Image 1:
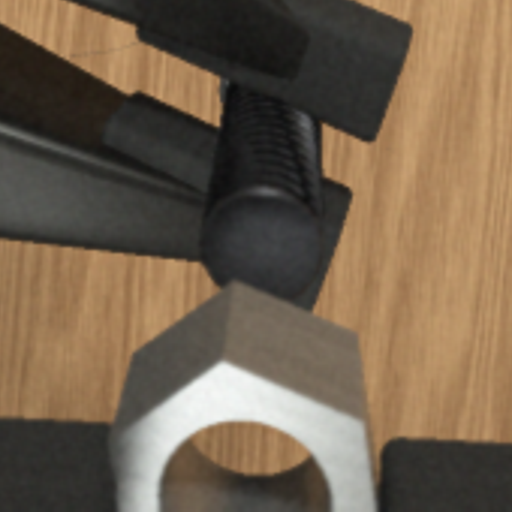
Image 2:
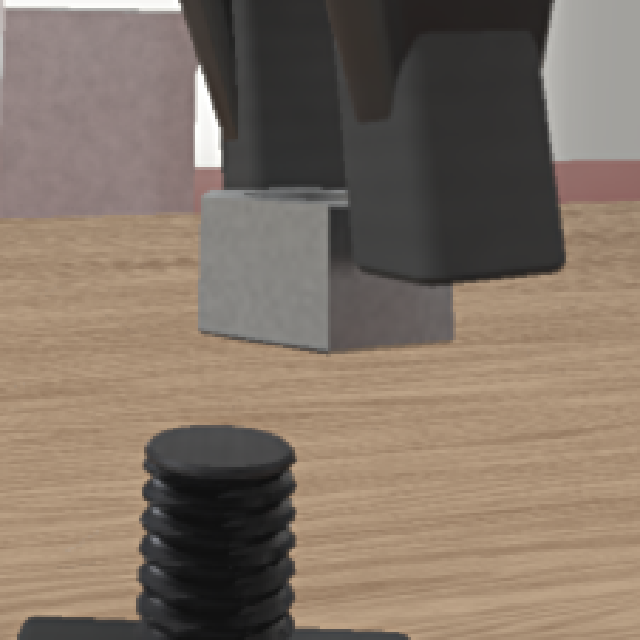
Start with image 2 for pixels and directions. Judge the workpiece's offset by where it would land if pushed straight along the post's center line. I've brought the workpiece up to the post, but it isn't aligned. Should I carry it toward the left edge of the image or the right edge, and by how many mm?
The left edge, 6 mm
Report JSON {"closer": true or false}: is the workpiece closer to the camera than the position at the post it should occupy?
{"closer": false}
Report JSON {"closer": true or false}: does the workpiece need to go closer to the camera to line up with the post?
{"closer": true}
